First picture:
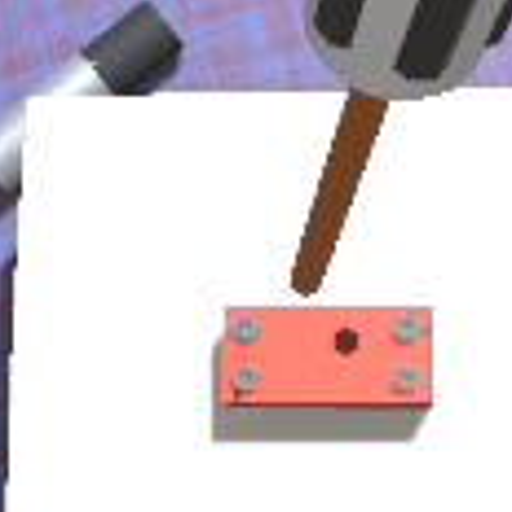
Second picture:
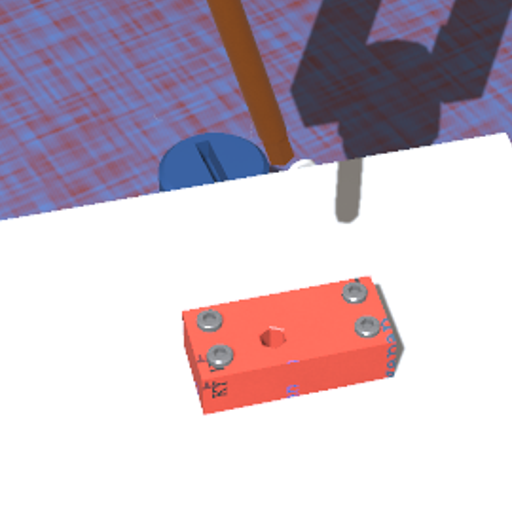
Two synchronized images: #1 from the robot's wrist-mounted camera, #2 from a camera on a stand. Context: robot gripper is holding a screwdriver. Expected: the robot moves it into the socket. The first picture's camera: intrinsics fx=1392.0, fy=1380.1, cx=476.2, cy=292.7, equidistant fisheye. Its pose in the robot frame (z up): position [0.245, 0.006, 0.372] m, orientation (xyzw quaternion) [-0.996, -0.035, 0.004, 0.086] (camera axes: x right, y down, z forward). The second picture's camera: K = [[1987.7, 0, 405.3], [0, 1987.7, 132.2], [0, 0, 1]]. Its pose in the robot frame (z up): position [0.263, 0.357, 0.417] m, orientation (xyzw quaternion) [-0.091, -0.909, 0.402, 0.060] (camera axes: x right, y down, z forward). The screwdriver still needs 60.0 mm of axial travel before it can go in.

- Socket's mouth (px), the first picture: [345, 342]
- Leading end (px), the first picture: [304, 282]
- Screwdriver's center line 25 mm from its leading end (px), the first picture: [324, 224]
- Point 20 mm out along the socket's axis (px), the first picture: [336, 328]
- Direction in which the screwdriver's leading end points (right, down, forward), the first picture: [-0.24, 0.38, 0.89]
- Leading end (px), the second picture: [281, 155]
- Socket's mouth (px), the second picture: [273, 337]
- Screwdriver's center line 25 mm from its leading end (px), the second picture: [257, 92]
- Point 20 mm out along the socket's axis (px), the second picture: [272, 278]
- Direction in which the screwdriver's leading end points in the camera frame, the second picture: [0.14, 0.52, 0.84]
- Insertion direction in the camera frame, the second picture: [-0.04, 0.74, 0.67]
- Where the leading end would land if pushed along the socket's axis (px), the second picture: [282, 343]
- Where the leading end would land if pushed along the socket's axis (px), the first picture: [338, 331]

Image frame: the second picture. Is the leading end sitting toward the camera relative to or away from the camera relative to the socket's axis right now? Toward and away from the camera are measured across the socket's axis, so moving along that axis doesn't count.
Toward

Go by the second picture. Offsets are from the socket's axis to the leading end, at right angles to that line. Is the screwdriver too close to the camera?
Yes.

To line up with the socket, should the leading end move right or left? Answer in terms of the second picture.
Left

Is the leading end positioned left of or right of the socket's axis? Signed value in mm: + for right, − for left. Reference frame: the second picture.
2.2

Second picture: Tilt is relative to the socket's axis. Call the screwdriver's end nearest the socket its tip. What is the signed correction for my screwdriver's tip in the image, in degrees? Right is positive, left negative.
-10.7°

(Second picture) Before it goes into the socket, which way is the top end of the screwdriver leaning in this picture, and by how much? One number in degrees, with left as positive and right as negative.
10.7°

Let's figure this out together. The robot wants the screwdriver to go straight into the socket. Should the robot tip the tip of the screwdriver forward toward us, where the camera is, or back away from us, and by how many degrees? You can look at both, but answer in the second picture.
Forward toward us, 15.8 degrees.

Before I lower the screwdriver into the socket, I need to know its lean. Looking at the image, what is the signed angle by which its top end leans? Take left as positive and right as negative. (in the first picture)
-14.0°
